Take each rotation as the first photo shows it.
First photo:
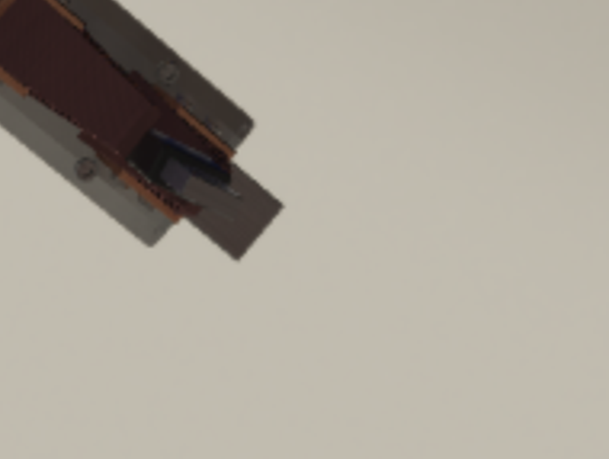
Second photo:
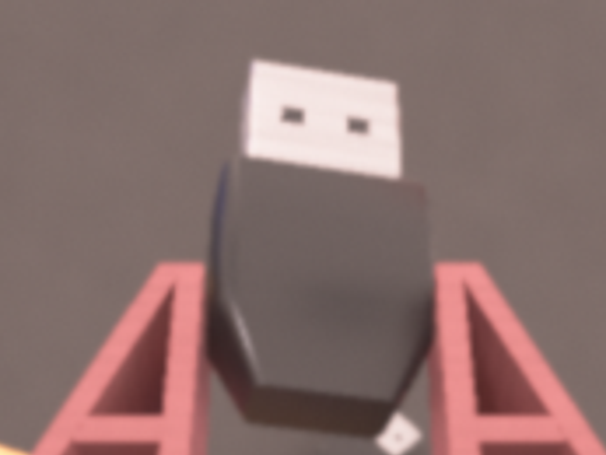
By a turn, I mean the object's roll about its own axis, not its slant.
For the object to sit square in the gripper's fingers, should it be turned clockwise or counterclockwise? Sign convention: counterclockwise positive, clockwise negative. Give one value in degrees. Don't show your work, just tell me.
-13

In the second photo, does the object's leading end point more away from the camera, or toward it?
Away

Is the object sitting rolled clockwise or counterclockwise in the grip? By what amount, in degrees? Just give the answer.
Counterclockwise, 13 degrees
